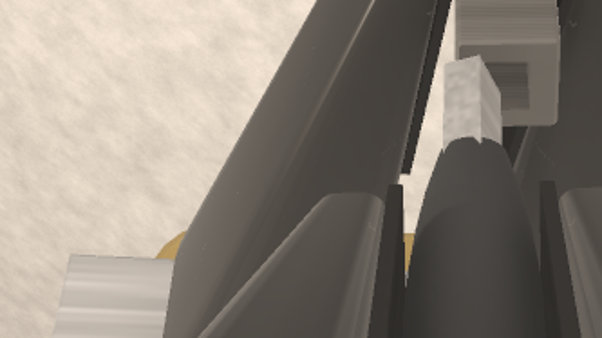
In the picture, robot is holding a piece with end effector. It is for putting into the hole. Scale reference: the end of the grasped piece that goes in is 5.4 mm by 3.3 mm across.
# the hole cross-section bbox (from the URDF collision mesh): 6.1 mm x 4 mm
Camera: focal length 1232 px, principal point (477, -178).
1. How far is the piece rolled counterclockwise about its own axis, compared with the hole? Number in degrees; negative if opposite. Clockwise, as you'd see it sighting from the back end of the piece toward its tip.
20

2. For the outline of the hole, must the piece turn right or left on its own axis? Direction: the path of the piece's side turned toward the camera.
Right
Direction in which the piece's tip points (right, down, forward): [-0.01, -0.62, 0.78]
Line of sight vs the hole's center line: 48°
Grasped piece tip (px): (472, 77)
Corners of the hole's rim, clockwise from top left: (484, 62), (530, 62), (529, 109), (485, 110)
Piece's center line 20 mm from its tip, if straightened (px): (475, 278)
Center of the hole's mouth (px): (507, 86)

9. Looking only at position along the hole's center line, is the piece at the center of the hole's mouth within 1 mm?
Yes

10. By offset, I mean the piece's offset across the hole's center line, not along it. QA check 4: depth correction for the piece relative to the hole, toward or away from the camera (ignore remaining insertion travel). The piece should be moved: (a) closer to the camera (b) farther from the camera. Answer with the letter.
b

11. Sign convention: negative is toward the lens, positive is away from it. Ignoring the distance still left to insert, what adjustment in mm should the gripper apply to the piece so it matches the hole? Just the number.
2.1

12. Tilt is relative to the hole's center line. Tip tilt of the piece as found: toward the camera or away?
As found, the tip is tilted 3° toward the camera.

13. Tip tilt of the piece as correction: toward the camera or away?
As correction, the tip should be tilted 3° away from the camera.

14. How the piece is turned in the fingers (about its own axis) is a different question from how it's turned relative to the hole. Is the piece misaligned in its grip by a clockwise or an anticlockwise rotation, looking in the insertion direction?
Anticlockwise
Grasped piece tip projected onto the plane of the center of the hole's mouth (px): (472, 70)

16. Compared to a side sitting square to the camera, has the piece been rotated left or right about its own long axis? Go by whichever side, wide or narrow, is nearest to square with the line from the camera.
Left
